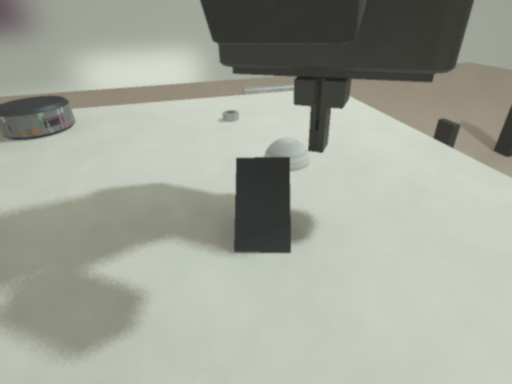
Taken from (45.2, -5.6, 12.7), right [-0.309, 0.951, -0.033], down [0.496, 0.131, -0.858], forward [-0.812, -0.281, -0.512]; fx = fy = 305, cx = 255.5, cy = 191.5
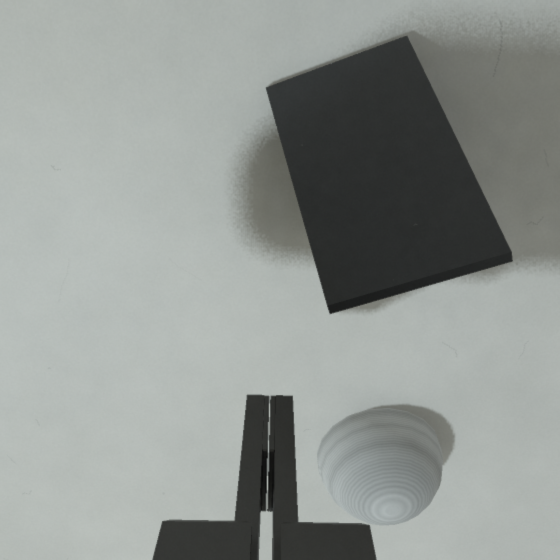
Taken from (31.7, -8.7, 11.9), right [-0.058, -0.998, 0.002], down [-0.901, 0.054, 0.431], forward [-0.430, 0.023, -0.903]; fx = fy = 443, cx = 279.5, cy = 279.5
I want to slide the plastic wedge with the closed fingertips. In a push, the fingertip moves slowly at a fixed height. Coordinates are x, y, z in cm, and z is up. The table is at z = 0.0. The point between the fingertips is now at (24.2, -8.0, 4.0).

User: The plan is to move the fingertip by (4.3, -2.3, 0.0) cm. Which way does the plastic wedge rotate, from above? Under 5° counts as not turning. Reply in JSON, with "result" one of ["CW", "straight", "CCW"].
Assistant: {"result": "CW"}

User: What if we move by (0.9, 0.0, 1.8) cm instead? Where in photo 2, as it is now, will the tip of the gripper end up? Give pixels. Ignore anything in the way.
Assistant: (264, 458)

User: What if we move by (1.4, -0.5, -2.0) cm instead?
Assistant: (284, 325)

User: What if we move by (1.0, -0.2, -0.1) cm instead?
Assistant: (273, 388)

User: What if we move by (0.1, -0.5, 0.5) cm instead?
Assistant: (289, 437)
